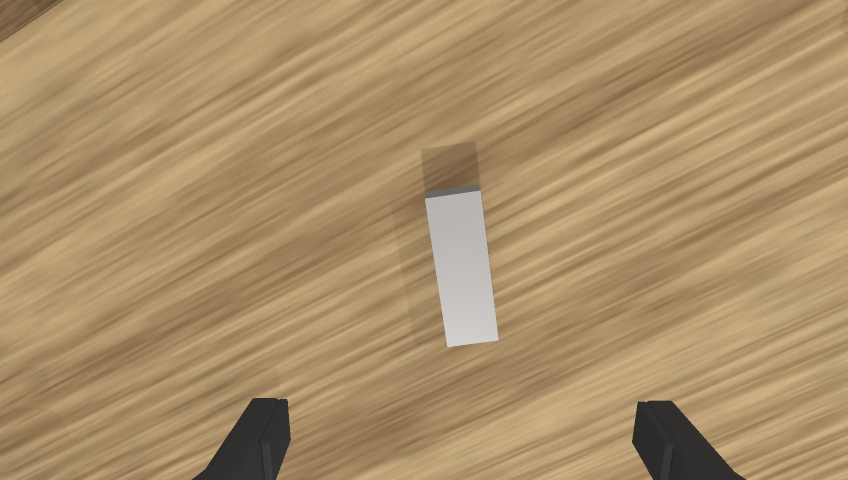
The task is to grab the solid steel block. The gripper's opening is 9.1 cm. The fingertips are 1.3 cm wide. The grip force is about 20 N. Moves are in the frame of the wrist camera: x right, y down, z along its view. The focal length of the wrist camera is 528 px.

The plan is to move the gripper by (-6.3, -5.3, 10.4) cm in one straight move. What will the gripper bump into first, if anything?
The solid steel block

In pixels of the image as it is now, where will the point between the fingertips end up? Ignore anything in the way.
(309, 229)
